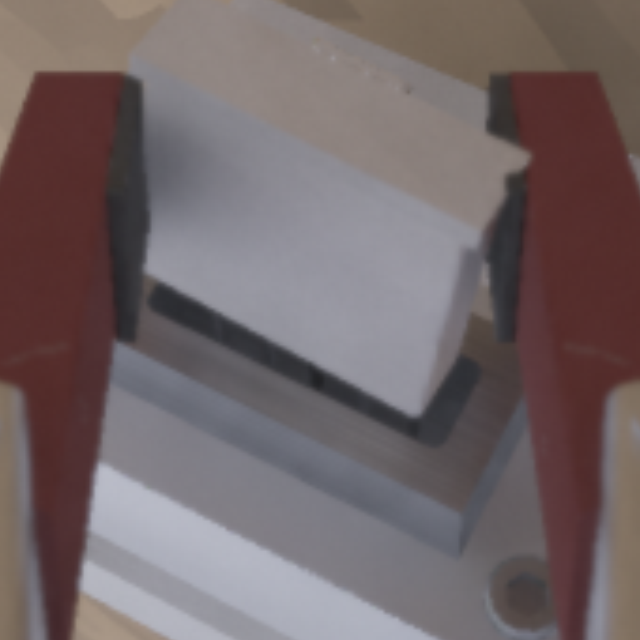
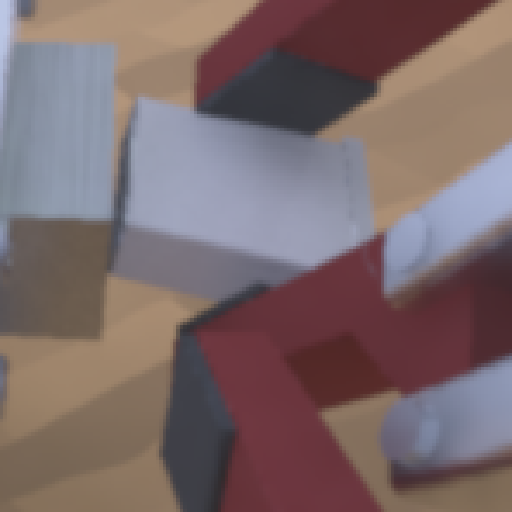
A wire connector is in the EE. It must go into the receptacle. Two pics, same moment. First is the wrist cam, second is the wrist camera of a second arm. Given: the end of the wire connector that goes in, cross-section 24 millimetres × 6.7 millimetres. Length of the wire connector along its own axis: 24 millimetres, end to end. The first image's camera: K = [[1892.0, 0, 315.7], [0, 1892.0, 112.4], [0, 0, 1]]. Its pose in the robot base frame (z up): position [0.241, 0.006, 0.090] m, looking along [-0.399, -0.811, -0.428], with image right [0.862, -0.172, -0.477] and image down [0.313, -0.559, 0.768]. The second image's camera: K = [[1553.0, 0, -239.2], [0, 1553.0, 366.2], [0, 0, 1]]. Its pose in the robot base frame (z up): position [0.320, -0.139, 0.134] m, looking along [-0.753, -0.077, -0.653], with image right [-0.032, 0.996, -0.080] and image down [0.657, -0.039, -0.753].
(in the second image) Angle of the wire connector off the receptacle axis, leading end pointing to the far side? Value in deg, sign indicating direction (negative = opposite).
-4
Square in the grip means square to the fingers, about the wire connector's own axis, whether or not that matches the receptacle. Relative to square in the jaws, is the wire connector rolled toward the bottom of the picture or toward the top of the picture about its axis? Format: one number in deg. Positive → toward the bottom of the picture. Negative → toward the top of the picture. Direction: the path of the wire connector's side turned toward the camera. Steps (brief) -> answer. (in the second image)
Across its leading end, its midline runs from (112, 208) to (131, 154)
Square in the fingers, that would run from (114, 196) to (129, 166)
So it's rolled about 30° toward the top of the picture
Final answer: -30
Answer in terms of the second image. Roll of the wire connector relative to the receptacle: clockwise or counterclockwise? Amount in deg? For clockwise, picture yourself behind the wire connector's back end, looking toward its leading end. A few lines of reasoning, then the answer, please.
Across its leading end, its midline runs from (112, 208) to (131, 154)
Matched to the receptacle, that would run from (112, 207) to (131, 154)
So it's rolled about 1° clockwise
Final answer: clockwise, 1 degree
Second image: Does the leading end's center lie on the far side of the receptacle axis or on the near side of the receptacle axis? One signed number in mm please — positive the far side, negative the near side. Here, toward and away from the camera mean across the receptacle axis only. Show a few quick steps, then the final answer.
The second image: leading end at (121, 181), receptacle at (108, 185)
The first image: leading end at (294, 310), receptacle at (311, 335)
Let g be the gap along the axis, d the offset away from the second image's camera, and s the offset downward in the second image
s ≈ -0.4 mm
In the second image it looks 1.3 mm out along the axis: 1.0 g - 0.03 d = 1.3
In the first image it looks 1.9 mm out along the axis: 0.41 g + 0.85 d + 0.33 s = 1.9
Solving: g = 1.4 mm, d = 1.7 mm
Final answer: 1.7
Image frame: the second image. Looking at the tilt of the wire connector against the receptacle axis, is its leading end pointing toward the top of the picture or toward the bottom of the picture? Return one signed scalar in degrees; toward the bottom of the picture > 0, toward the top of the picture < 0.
-11
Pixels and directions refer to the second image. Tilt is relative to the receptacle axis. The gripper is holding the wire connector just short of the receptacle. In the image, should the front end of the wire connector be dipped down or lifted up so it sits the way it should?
down
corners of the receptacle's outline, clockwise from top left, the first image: (192, 226), (486, 365), (440, 452), (142, 306)
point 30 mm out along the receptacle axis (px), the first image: (288, 132)
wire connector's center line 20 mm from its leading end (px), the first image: (322, 141)
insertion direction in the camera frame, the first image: [0.04, 0.51, 0.86]
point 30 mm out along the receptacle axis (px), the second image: (427, 196)
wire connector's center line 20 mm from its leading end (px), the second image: (319, 228)
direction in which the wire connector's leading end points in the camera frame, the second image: [-0.97, -0.24, 0.08]
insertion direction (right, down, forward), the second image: [-0.98, -0.06, 0.19]
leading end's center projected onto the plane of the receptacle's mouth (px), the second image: (108, 181)
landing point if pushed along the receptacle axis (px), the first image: (295, 317)
